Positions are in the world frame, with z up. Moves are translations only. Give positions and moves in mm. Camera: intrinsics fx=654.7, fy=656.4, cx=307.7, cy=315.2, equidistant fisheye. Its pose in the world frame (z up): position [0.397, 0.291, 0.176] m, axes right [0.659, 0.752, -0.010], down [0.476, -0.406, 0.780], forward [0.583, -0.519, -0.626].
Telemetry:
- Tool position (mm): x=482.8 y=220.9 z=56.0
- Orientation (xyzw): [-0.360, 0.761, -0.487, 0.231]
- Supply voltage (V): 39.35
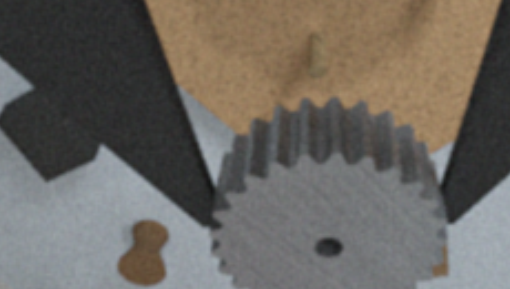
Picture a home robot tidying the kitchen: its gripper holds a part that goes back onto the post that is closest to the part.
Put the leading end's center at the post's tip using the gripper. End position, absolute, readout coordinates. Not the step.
x=485.8 y=215.1 z=-9.3
